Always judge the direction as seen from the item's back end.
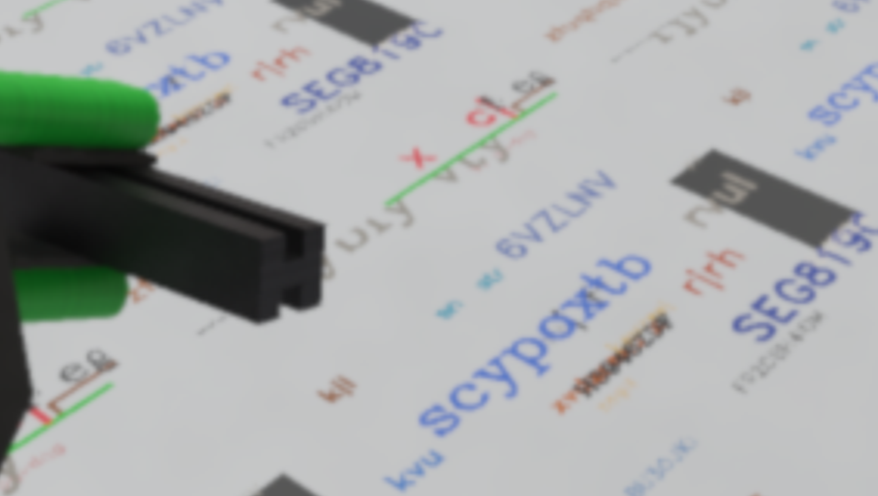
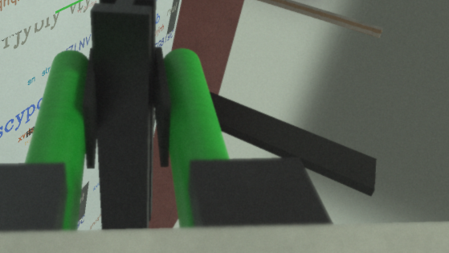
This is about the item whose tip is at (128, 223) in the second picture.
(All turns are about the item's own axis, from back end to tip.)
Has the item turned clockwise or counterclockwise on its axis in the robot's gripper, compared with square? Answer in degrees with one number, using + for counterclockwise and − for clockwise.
-10.4
